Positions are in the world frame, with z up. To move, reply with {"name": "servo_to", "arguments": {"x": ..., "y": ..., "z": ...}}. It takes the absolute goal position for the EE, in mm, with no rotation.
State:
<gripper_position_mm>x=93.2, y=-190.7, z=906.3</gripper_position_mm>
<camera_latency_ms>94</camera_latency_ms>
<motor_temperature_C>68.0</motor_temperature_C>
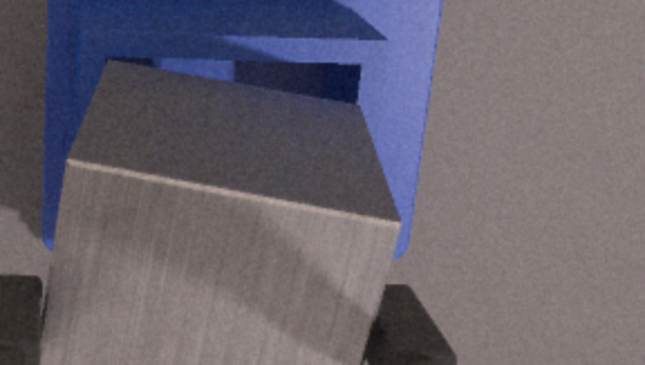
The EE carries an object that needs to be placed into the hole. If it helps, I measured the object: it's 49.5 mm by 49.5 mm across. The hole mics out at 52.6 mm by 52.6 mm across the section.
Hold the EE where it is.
{"name": "servo_to", "arguments": {"x": 93.2, "y": -190.7, "z": 906.3}}
